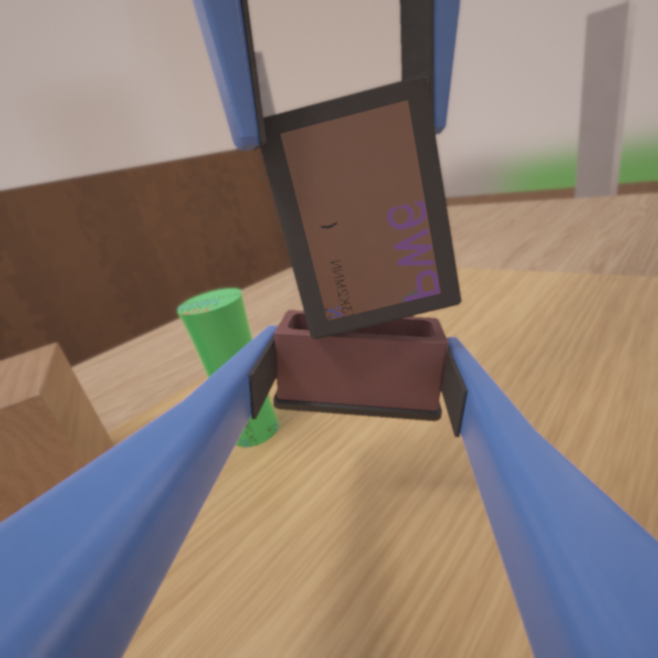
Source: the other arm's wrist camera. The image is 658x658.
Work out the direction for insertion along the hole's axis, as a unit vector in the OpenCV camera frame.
[-0.02, 0.92, 0.40]
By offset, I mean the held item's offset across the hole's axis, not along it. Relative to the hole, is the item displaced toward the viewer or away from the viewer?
Toward the viewer
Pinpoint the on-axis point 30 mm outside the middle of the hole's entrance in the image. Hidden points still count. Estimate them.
(365, 235)
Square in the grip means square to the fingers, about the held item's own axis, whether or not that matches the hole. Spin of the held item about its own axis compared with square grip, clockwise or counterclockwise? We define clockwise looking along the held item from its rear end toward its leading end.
clockwise
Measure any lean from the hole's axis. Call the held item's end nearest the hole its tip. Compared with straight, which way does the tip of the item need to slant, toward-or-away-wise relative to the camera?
Away from the camera
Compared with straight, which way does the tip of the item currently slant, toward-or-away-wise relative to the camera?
Toward the camera
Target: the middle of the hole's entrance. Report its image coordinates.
(360, 324)
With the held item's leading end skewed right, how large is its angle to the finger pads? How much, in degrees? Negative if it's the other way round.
6
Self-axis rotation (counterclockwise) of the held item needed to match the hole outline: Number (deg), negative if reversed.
-8
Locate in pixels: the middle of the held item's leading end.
(383, 318)
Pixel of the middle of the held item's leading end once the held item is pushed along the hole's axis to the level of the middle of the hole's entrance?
(382, 337)
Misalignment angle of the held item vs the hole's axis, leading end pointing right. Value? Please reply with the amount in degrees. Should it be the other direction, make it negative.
16
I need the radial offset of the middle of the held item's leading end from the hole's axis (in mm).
12
